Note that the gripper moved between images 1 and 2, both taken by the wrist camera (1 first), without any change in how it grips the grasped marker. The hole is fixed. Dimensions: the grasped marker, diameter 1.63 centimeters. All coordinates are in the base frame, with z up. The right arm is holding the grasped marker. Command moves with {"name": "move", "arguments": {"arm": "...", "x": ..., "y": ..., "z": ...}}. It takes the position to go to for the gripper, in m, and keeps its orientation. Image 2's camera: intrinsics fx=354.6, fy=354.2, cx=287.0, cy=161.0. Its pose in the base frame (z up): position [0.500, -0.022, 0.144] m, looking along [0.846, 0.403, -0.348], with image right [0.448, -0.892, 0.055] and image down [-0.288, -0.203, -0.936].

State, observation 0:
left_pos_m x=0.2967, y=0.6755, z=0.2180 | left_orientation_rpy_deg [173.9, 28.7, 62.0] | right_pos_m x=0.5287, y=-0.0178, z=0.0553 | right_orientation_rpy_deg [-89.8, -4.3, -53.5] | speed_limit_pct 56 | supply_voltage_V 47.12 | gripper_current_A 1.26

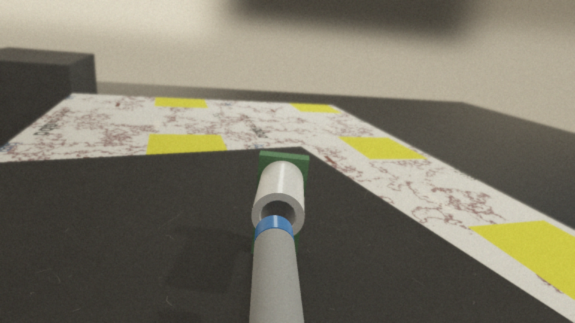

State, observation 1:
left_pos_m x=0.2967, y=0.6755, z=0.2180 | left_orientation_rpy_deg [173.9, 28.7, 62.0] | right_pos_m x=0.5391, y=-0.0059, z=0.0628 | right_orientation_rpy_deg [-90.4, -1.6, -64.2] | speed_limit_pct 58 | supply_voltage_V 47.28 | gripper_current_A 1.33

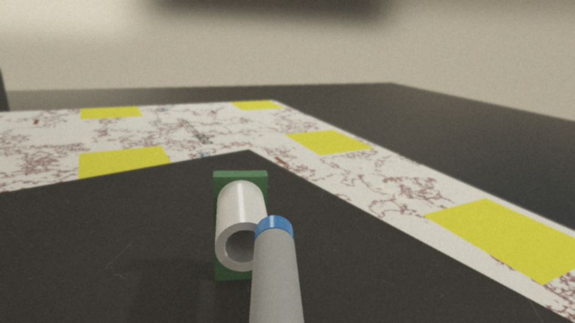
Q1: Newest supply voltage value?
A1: 47.28 V
